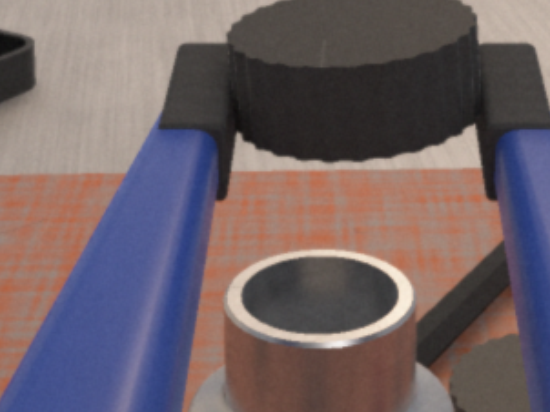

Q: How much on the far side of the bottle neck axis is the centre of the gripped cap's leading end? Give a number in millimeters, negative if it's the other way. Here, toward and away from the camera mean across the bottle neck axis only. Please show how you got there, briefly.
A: Bottom at (358, 111), bottle neck at (320, 293)
Gap along the axis ≈ 26.8 mm
Pushed straight on, it lands at (358, 308)
Its miss has a component of 15.6 px to the near side
Scale that way ≈ 3.86 px/mm
Offset = 15.6 / 3.86 = 4.0 mm
Answer: -4.0
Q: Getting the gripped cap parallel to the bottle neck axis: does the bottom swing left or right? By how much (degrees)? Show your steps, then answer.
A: Bottom at (358, 111)
10 mm back along its center line: (352, 35)
If it were straight, that would be at (358, 35)
The difference has a component of 6.1 px left
At about 8.06 px/mm, that's 6.1 / 8.06 = 0.8 mm
Its tail end leans asin(0.8 / 10) = 5° that way, so its bottom points right
Answer: 5 degrees left
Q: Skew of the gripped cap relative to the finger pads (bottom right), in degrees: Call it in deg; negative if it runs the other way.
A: 4
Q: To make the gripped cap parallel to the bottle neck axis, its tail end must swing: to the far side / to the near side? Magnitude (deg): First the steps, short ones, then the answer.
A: If it were straight, the gripped cap would be seen about 69° from end-on
It's seen about 69° from end-on
Its tail end leans 69 - 69 = 0°
Answer: 0 degrees
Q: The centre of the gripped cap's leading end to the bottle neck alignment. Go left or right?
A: left
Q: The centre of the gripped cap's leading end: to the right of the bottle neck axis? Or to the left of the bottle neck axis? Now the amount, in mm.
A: 5.0 mm right
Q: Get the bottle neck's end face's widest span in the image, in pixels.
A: 185
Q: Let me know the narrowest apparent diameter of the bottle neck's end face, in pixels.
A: 92
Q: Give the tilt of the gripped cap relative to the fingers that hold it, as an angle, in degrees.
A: 99
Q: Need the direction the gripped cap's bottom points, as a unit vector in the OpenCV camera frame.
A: [0.08, 0.98, 0.19]
